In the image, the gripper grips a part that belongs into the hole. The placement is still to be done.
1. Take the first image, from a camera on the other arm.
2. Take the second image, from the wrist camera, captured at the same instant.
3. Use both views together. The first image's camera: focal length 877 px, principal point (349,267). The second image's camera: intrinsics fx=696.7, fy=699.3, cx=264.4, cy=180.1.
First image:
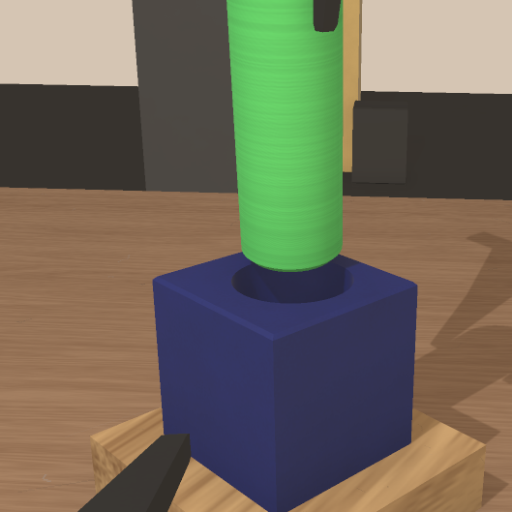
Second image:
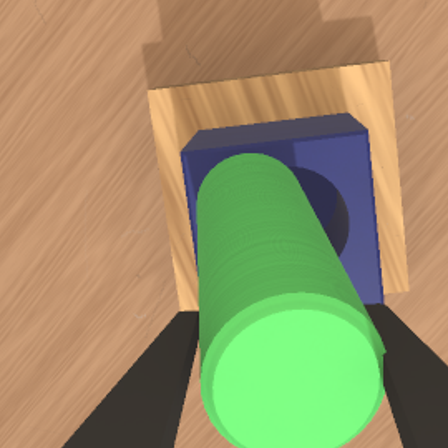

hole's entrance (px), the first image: (292,279)
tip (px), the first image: (292,250)
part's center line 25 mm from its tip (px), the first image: (290,177)
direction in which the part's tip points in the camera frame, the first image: [-0.01, 0.87, 0.49]
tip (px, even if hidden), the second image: (249,203)
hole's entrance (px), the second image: (289,225)
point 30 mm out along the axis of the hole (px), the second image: (292,254)
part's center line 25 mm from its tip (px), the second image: (257,231)
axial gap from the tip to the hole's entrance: 3.9 mm
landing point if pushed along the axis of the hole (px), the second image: (250,200)
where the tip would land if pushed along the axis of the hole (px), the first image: (292,262)

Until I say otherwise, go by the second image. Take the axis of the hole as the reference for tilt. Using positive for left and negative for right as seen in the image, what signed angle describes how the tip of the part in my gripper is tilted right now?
6°

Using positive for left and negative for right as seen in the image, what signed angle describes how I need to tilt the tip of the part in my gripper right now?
-6°

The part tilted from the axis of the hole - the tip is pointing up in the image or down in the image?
up

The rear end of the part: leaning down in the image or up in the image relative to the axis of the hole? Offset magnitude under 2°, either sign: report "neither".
down

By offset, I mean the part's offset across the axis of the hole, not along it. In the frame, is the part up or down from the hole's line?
It's up from the line in the frame.

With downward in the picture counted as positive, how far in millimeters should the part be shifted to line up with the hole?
+8.0 mm

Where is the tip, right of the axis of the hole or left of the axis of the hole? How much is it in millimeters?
12.2 mm left

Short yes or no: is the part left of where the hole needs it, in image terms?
Yes
